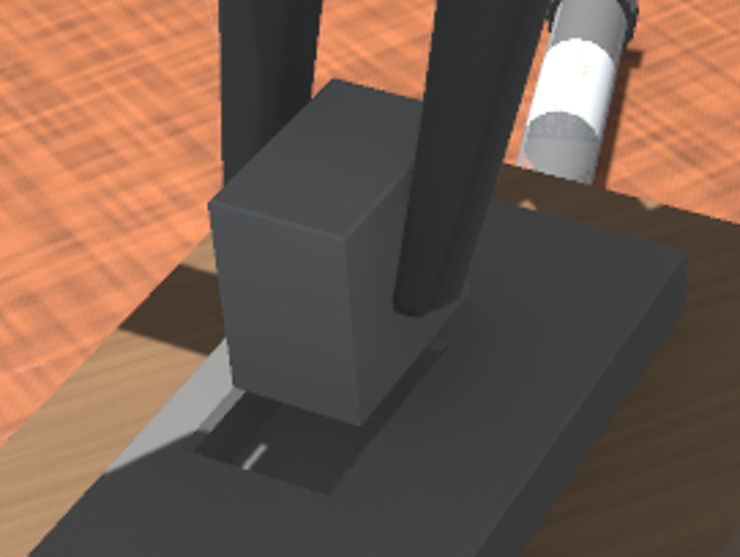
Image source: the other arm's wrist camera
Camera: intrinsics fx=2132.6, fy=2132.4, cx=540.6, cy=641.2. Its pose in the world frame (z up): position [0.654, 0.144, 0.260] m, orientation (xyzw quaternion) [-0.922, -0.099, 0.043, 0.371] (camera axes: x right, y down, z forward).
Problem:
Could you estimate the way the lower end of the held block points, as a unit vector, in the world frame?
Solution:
[0.00, 0.00, -1.00]
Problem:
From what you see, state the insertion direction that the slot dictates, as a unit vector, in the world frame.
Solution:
[0.00, 0.00, -1.00]
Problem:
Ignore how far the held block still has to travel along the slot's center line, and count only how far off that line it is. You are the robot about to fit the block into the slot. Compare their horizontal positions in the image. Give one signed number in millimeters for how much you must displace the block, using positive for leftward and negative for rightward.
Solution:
+5.4 mm
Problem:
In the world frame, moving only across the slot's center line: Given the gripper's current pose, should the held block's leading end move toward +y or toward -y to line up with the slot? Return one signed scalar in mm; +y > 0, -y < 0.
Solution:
-10.4
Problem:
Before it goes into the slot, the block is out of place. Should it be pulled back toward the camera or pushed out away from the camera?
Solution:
Pulled back
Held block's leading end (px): x=354, y=341
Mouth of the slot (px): x=318, y=394
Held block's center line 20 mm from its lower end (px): x=343, y=219
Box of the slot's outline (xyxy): [191, 307, 440, 488]
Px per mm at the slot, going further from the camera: 4.7
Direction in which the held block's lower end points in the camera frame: [0.01, 0.69, 0.72]
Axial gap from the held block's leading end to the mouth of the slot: 1.3 mm
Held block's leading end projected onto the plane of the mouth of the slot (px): x=354, y=349
